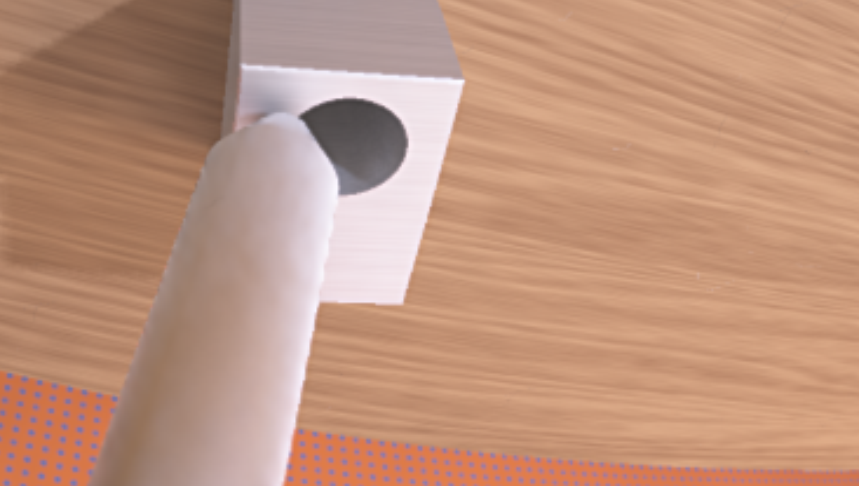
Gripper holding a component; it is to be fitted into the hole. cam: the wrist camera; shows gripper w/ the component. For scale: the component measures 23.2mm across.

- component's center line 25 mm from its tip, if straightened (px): [289, 231]
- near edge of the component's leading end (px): [281, 112]
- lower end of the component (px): [283, 133]
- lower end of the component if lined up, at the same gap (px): [346, 158]
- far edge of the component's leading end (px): [285, 154]
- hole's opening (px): [345, 148]
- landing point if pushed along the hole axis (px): [282, 124]
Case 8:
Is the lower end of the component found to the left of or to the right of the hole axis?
left
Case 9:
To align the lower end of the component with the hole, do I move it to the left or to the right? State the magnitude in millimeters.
11.0 mm right
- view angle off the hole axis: 40°
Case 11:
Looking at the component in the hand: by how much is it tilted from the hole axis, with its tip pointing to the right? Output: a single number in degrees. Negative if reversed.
+11
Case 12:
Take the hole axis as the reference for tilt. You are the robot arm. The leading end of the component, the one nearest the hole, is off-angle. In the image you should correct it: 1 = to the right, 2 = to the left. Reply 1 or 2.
2
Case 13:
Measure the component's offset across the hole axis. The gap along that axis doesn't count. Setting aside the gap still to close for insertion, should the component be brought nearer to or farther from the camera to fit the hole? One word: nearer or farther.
farther
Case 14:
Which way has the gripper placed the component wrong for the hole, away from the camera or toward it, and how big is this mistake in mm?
Toward the camera, 7.4 mm.
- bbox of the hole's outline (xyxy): [281, 97, 408, 195]
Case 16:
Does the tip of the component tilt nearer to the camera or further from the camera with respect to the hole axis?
further
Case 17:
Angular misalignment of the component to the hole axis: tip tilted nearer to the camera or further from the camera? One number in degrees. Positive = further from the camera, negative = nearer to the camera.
+2
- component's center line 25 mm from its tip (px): [258, 227]
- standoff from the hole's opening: 2.8 mm
